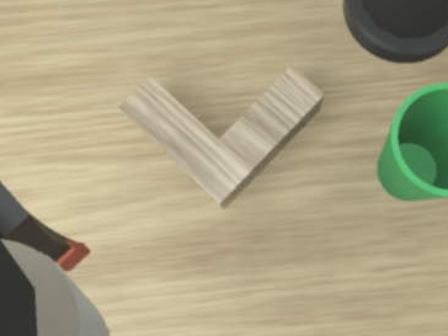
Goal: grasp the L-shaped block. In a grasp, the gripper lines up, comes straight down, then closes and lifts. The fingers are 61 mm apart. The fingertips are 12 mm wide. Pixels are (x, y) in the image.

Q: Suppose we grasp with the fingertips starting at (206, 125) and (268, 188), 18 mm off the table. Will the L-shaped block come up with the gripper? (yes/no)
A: no
